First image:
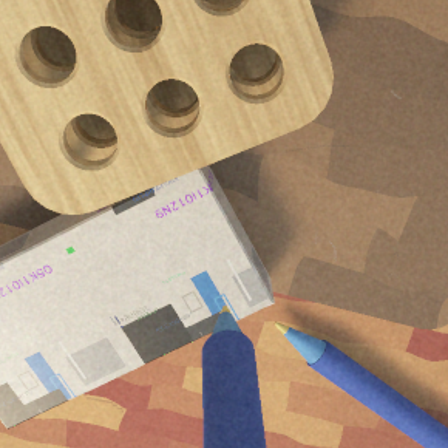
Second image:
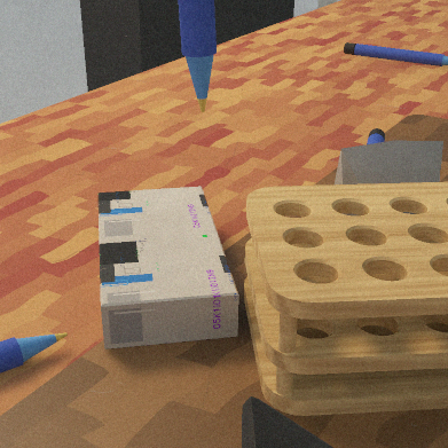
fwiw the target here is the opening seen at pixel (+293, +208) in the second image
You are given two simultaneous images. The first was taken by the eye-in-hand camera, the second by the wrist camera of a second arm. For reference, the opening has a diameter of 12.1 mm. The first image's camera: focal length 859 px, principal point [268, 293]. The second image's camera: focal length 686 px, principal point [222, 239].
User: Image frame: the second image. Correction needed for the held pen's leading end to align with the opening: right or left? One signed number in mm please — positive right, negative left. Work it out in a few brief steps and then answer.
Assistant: Leading end at [202, 111], opening at [293, 208]
Gap along the axis ≈ 40.4 mm
Pushed straight in, it lands at [203, 238]
Its miss has a component of 88.6 px left
Scale that way ≈ 3.1 px/mm
Offset = 88.6 / 3.1 = 28.6 mm
Final answer: +28.6
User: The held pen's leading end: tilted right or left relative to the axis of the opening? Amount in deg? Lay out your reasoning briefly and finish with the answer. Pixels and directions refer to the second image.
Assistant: Leading end at [202, 111]
20 mm back along its center line: [198, 39]
If it were straight, that would be at [202, 39]
The difference has a component of 4.0 px left
At about 3.75 px/mm, that's 4.0 / 3.75 = 1.1 mm
Its back end leans asin(1.1 / 20) = 3° that way, so its leading end points right
Final answer: 3 degrees right
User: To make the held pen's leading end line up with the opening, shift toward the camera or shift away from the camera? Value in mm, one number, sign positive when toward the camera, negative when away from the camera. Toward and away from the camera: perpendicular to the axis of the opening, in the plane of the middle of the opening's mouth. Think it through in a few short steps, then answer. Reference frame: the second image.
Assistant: The second image: leading end at [202, 111], opening at [293, 208]
The first image: leading end at [225, 307], opening at [89, 141]
Let g be the gap along the axis, d the offset away from the second image's camera, and s the offset to the right in the second image
s ≈ -28.5 mm
In the second image it looks 25.5 mm out along the axis: 0.9 g + 0.44 d + 0.03 s = 25.5
In the first image it looks 35.9 mm across the axis (right is positive): -0.74 d - 0.67 s = 35.9
Solving: g = 40.4 mm, d = -22.7 mm
Final answer: -22.7
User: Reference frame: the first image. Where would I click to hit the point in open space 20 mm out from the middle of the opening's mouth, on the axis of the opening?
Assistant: [77, 167]
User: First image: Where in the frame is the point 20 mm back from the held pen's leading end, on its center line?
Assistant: [229, 363]
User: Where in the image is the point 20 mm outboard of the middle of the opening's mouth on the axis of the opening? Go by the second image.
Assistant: [297, 152]
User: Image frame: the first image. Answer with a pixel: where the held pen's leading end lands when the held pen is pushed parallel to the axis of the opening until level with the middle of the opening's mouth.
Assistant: [221, 231]
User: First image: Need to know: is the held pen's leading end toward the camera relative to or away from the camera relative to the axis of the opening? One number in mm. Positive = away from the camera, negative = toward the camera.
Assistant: +15.9
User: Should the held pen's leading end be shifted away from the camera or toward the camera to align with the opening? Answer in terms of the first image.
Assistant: Toward
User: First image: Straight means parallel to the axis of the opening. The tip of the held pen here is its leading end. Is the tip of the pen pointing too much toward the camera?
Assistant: Yes
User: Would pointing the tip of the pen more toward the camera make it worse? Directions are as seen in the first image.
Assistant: Yes
